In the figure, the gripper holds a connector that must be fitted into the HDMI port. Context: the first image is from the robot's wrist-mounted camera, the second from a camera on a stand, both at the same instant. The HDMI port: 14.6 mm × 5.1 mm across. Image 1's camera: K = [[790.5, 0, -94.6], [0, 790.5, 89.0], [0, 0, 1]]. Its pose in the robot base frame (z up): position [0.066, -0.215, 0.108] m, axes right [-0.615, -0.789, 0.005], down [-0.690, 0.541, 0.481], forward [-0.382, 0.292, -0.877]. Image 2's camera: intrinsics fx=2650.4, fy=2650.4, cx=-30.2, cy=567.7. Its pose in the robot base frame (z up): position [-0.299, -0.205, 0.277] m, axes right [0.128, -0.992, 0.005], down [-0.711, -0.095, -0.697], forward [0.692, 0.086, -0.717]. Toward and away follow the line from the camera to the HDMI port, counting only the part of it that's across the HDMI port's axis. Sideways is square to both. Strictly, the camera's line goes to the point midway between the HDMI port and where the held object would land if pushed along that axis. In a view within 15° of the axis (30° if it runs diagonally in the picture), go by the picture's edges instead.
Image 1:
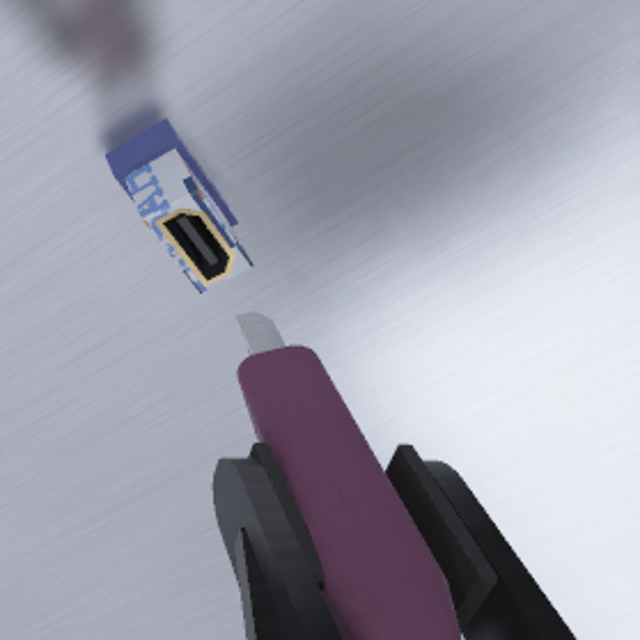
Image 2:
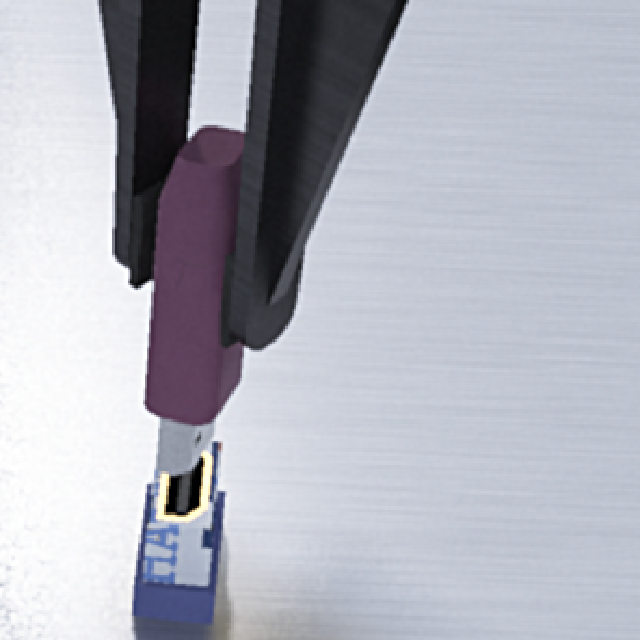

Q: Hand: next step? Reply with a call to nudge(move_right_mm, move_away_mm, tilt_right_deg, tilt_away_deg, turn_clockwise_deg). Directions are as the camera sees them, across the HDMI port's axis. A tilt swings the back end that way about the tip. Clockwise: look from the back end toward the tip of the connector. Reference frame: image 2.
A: nudge(0.1, 9.0, 0, -10, -15)
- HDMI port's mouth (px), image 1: (200, 244)
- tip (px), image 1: (263, 350)
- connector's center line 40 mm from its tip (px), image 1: (398, 628)
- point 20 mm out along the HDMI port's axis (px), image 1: (250, 344)
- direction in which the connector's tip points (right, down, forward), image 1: [0.10, -0.35, 0.93]
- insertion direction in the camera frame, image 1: [-0.01, -0.48, 0.88]
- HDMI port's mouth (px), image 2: (185, 481)
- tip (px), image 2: (187, 450)
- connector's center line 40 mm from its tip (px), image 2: (211, 188)
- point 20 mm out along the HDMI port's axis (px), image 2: (194, 376)
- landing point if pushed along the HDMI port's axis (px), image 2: (180, 525)
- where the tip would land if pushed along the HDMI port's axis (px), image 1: (226, 279)
